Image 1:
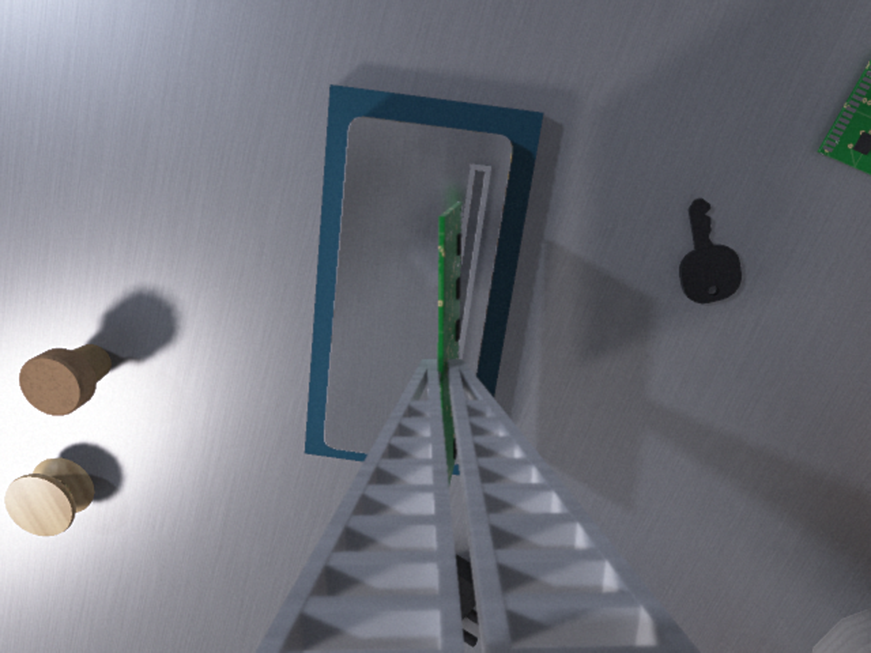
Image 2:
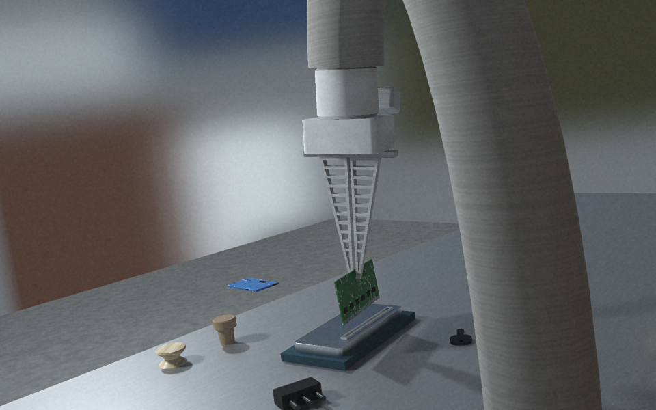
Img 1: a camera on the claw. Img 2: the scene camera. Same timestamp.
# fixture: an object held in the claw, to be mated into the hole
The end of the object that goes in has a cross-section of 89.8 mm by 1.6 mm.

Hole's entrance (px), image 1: (461, 299)
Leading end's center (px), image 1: (457, 333)
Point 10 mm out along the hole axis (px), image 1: (461, 306)
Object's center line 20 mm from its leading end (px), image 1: (450, 352)
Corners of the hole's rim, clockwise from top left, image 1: (475, 171), (485, 173), (449, 412), (440, 410)
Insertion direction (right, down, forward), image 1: [0.06, -0.30, 0.95]
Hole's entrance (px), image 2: (368, 321)
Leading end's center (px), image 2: (362, 310)
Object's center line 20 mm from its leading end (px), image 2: (358, 292)
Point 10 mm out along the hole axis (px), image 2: (367, 311)
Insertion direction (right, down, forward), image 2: [0.12, 0.98, 0.15]
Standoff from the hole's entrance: 14 mm
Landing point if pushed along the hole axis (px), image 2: (363, 324)
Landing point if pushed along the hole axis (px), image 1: (458, 322)
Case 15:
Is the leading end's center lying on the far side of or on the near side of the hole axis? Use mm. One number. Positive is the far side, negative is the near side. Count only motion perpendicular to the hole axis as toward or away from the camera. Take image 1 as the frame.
+9
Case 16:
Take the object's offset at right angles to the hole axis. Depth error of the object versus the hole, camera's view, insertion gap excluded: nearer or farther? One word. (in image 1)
farther
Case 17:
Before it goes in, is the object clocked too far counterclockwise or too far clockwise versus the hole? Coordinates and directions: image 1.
counterclockwise
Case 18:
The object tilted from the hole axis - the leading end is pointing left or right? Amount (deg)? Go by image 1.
5° right
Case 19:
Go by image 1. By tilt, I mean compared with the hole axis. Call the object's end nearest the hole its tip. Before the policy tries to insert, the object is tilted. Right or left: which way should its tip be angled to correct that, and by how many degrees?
Left, 5 degrees
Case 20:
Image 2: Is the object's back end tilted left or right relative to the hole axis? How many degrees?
5° left
